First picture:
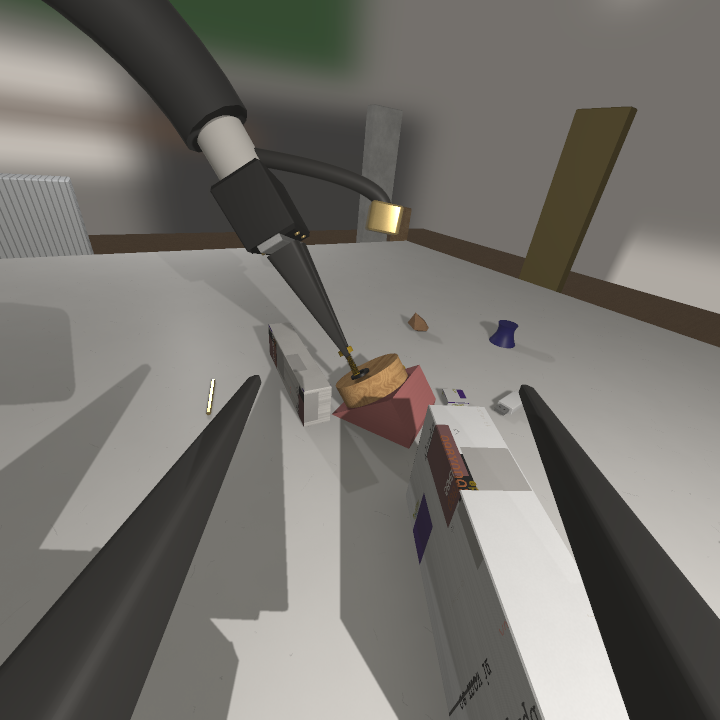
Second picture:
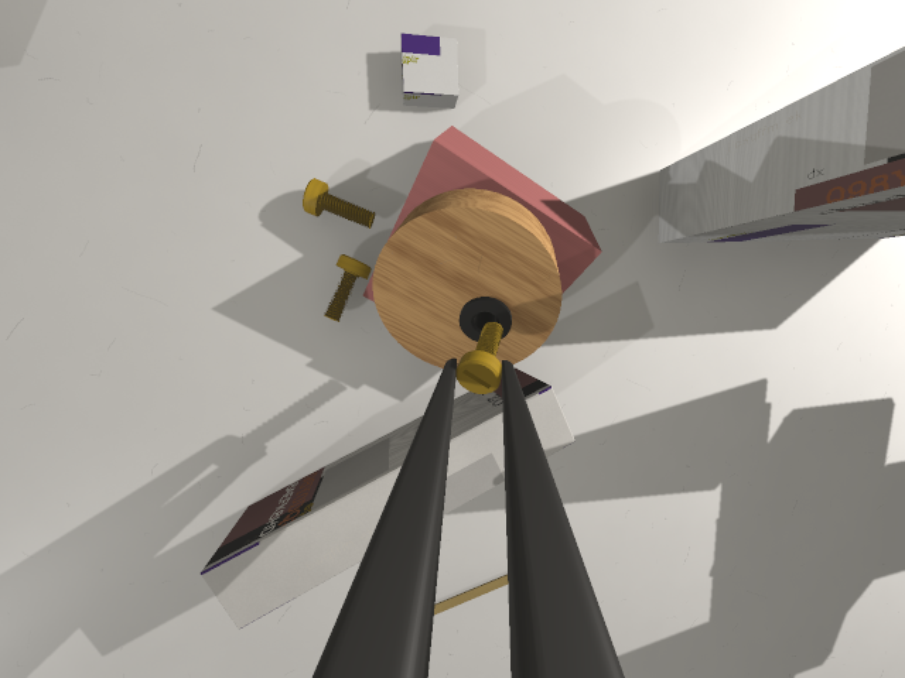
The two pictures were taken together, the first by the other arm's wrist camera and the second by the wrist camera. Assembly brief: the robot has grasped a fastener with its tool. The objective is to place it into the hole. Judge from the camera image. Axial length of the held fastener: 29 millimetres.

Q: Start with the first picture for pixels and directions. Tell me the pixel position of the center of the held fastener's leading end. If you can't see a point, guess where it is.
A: [356, 374]

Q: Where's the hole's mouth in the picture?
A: [359, 372]

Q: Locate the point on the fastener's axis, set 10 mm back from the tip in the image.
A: [352, 365]

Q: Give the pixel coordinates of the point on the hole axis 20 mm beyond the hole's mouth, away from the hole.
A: [350, 355]

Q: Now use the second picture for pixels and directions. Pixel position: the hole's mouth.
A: [485, 322]

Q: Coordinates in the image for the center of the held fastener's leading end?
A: [493, 329]

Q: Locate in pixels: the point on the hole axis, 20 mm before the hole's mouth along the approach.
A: [480, 355]

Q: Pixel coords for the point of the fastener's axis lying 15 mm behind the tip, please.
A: [485, 352]

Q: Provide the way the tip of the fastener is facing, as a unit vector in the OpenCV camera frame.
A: [0.27, -0.59, 0.76]

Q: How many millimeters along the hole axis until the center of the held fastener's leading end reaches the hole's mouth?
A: 0.6 mm

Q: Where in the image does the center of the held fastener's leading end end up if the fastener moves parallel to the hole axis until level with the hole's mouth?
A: [493, 328]

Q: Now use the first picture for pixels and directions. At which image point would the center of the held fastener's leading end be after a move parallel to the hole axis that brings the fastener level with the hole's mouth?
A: [357, 374]

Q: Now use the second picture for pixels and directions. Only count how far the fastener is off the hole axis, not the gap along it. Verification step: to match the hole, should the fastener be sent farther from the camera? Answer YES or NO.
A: NO

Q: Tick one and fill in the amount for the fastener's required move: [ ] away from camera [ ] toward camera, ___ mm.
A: Toward camera, 2.5 mm

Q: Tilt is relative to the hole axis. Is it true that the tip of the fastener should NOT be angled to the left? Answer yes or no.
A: no

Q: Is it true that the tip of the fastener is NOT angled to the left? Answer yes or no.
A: yes

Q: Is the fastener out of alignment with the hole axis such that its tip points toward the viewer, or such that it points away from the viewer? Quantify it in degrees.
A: 0°
